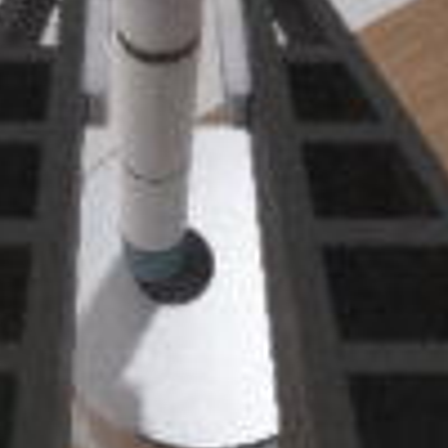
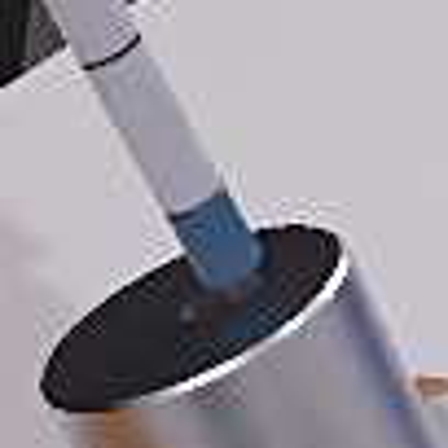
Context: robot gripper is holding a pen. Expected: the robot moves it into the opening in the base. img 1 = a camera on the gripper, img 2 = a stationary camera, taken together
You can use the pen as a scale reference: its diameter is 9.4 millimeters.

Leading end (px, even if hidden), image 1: (152,252)
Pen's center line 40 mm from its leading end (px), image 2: (103,36)
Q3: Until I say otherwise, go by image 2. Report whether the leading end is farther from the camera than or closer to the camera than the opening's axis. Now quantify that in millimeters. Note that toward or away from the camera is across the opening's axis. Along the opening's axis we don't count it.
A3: 0 mm
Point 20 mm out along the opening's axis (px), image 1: (168,217)
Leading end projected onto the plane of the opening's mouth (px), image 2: (242,287)
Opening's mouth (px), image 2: (221,297)
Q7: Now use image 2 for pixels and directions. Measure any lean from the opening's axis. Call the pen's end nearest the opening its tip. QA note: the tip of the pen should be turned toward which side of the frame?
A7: Left
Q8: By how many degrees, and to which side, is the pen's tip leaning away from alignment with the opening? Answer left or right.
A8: 2.8 degrees, right
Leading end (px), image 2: (235,272)
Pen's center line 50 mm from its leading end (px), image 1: (156,103)
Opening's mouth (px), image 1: (174,264)
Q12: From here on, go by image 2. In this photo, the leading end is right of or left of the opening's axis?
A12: Right
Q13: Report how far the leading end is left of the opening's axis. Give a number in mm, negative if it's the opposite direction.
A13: -3
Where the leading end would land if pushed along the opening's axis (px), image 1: (153,257)
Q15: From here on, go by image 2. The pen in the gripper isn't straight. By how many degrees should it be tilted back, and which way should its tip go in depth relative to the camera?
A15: 2.6°, tip toward the camera
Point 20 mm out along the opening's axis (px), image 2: (161,176)
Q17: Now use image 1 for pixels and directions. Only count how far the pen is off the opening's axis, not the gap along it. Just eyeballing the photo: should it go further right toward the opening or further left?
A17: It should go further right.
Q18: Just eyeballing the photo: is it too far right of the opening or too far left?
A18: It's too far left.
